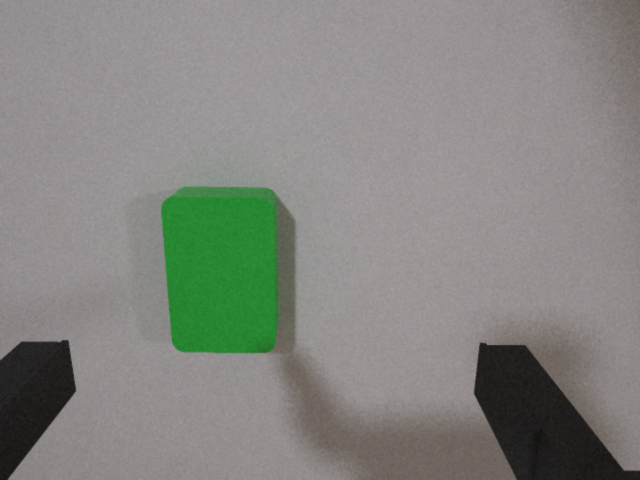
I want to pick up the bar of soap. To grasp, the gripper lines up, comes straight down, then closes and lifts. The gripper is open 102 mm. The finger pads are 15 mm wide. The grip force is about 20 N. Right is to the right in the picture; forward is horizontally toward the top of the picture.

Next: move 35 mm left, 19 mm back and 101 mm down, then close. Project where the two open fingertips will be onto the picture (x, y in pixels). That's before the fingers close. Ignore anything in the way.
(102, 283) and (328, 284)

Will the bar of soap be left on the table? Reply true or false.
true
